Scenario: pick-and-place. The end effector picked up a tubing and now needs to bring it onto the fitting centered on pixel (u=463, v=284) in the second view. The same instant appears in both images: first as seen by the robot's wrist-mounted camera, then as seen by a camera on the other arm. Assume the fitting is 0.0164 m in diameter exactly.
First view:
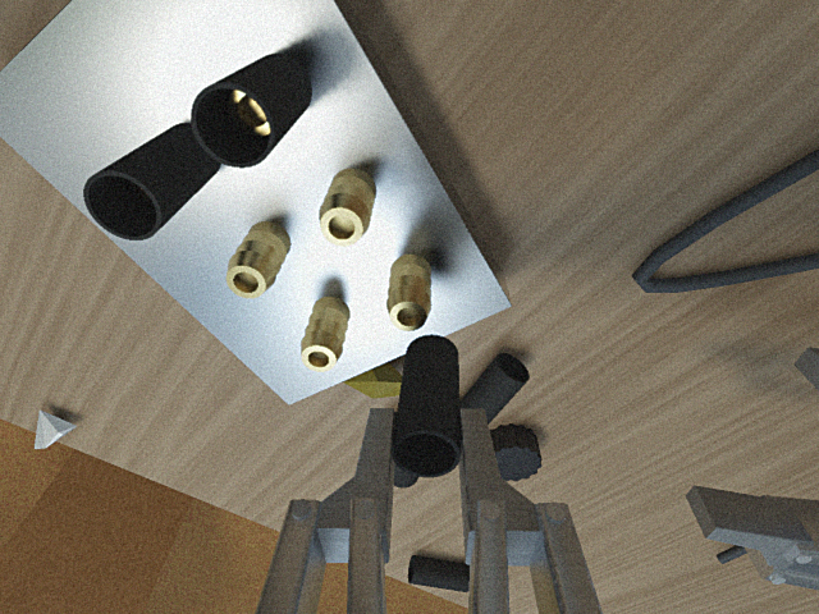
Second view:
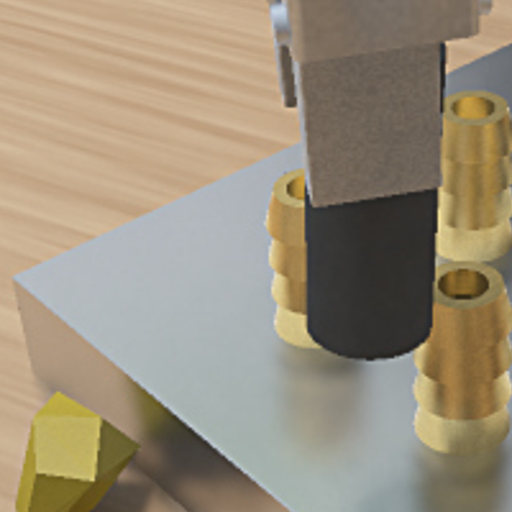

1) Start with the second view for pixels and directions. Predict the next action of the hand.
Tilt the tubing's tail end 3.0° left and 3.6° closer to the camera, pivoting on its leading end. Move the tubing 14.7 mm right and 11.2 mm farther from the camera. Then slide it straight on.
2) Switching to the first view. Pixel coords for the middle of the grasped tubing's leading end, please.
(432, 355)
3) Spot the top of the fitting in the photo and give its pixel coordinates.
(408, 317)
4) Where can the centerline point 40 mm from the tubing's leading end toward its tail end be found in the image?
(426, 440)
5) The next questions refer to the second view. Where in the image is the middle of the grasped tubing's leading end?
(368, 325)
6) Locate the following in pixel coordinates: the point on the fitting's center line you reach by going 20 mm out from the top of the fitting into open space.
(464, 175)
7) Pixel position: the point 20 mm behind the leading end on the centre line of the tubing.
(371, 210)
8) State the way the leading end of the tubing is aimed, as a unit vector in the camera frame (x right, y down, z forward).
[0.00, 0.80, 0.60]
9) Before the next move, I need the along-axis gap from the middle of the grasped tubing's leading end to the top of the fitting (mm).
0.9 mm
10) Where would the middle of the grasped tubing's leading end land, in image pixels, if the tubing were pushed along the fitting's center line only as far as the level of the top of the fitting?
(369, 329)
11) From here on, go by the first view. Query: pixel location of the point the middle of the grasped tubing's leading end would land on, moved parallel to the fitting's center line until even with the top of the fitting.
(432, 353)
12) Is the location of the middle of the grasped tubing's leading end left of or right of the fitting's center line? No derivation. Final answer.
right
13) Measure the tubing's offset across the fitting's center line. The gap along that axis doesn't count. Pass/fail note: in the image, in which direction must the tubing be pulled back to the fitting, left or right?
Left
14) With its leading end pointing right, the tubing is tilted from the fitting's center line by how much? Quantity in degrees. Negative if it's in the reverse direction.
3.0
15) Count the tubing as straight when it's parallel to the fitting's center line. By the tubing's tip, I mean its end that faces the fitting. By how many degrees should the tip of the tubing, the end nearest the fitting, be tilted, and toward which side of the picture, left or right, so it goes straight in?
3.0° to the left
